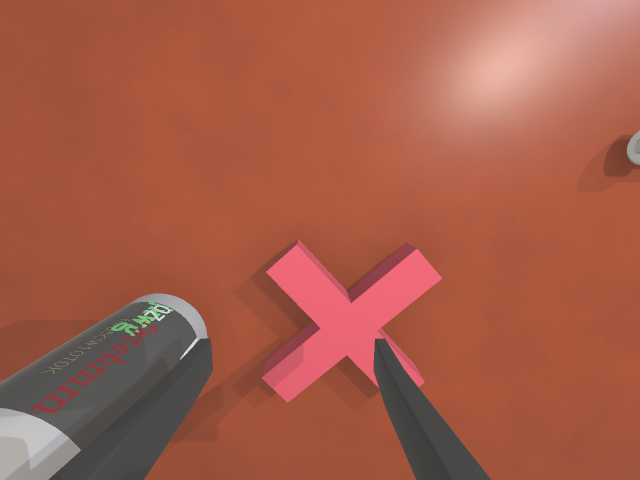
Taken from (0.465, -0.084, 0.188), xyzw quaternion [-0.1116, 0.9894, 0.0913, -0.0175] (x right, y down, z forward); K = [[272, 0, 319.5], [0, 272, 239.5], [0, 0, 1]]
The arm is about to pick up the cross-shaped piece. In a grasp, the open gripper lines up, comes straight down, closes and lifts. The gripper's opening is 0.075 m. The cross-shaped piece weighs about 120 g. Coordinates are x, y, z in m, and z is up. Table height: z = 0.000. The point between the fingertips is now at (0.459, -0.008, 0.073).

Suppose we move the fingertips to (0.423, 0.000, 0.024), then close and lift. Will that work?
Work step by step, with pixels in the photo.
Open fingertips: (292, 330) and (407, 330)
Their height above the table: 0.024 m
Way in: clear.
Between the pads: nothing. They close 0.004 m short of it.
Answer: No
